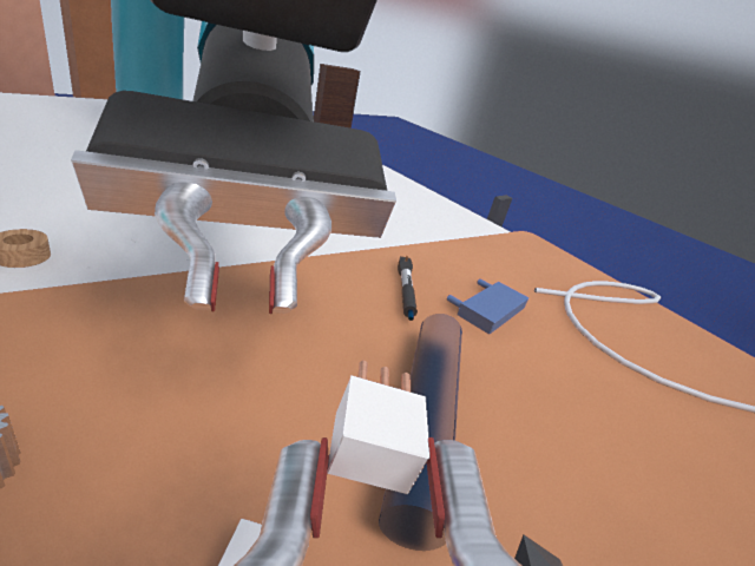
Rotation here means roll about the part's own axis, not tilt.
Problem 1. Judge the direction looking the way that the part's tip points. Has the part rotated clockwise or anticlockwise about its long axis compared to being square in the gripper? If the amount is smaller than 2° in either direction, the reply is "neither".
Clockwise

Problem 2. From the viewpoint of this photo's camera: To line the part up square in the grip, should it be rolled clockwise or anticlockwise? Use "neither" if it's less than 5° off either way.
Anticlockwise
